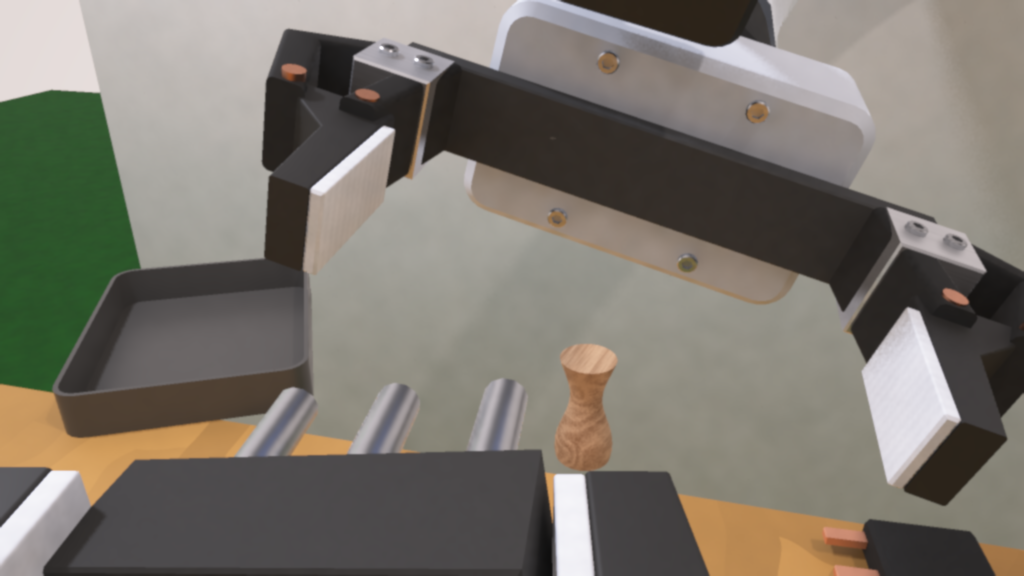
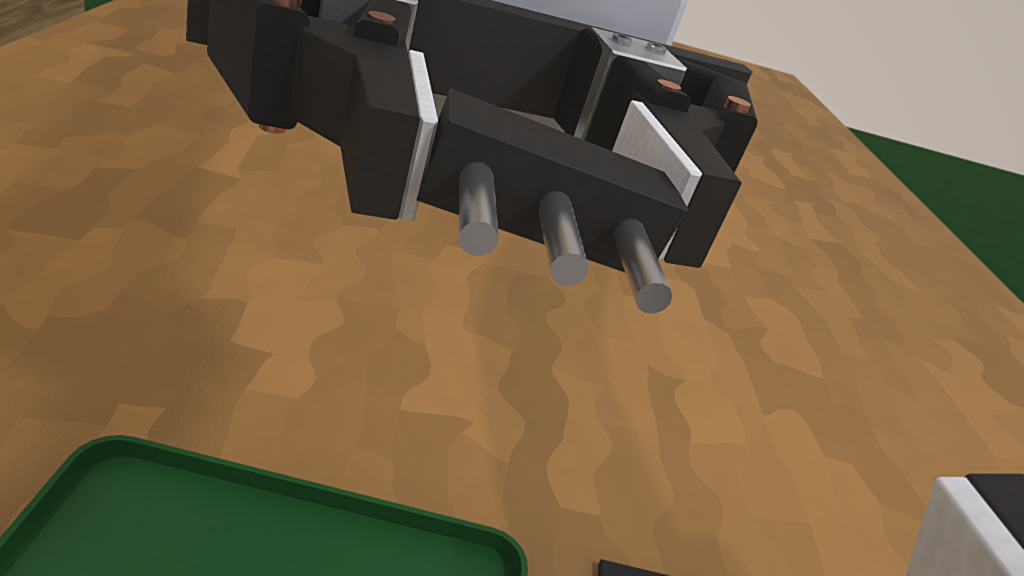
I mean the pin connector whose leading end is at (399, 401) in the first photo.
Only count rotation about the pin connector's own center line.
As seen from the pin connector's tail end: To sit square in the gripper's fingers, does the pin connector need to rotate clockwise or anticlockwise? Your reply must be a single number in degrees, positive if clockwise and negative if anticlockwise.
+7
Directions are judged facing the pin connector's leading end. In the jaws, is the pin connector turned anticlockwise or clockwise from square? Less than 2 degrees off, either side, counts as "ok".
clockwise
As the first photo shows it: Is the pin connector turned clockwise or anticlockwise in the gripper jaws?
anticlockwise
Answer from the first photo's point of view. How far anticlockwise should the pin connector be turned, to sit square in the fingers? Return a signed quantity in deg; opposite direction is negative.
-7
